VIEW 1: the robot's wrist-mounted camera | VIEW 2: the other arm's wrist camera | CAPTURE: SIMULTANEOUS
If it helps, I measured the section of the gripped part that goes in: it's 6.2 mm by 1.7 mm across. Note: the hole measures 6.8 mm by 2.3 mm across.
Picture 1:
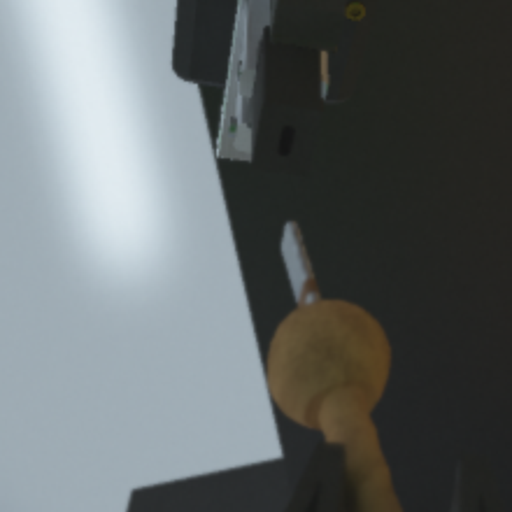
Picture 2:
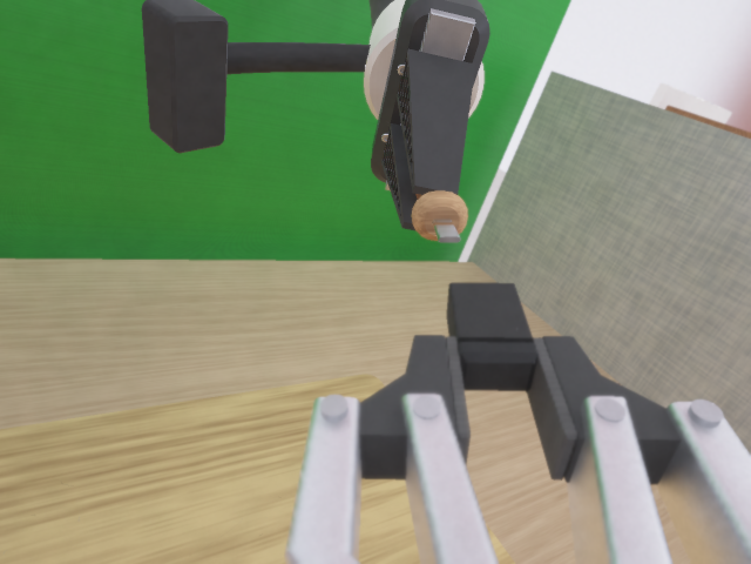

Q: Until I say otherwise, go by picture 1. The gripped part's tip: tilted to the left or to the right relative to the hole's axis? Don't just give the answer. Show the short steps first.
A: Tip at [288, 235]
30 mm back along its center line: [339, 402]
If it were straight, that would be at [290, 407]
The difference has a component of 49.9 px to the right
At about 7.95 px/mm, that's 49.9 / 7.95 = 6.3 mm
Its tail end leans asin(6.3 / 30) = 12° that way, so its tip points to the left
=> Left

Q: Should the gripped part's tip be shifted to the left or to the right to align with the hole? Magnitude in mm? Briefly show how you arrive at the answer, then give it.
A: Tip at [288, 235], hole at [286, 141]
Gap along the axis ≈ 27.0 mm
Pushed straight in, it lands at [288, 119]
Its miss has a component of 1.8 px to the right
Scale that way ≈ 5.93 px/mm
Offset = 1.8 / 5.93 = 0.3 mm
=> Left, 0.3 mm

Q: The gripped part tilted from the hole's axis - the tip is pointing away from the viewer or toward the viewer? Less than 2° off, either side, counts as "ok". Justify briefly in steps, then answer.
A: If it were straight, the gripped part would be seen about 46° from end-on
It's seen about 47° from end-on
Its tail end leans 47 - 46 = 1° away from the viewer, so its tip points toward the viewer
=> ok

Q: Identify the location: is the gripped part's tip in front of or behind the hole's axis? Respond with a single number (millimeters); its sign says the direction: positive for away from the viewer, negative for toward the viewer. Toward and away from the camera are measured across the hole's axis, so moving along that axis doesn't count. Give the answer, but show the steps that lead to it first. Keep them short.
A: Picture 1: tip at [288, 235], hole at [286, 141]
Picture 2: tip at [449, 239], hole at [479, 301]
Let g be the gap along the axis, d the offset away from picture 1's camera, and s the offset to the right in picture 1
s ≈ 0.3 mm
In picture 1 it looks 13.8 mm out along the axis: 0.64 g + 0.77 d = 13.8
In picture 2 it looks 18.2 mm out along the axis: 0.62 g - 0.34 d - 0.71 s = 18.2
Solving: g = 27.2 mm, d = -4.6 mm
=> -4.6

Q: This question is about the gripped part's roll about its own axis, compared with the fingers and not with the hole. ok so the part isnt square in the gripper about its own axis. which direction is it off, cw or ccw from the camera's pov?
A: cw

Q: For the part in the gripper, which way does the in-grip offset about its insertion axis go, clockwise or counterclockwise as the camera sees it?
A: clockwise
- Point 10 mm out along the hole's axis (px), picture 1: [286, 180]
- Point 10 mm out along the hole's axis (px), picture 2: [474, 276]
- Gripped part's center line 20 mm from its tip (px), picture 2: [441, 219]
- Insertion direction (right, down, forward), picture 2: [-0.03, 0.57, -0.82]
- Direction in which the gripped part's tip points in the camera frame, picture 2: [-0.01, 0.39, -0.92]
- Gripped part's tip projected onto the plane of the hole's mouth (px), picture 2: [459, 299]
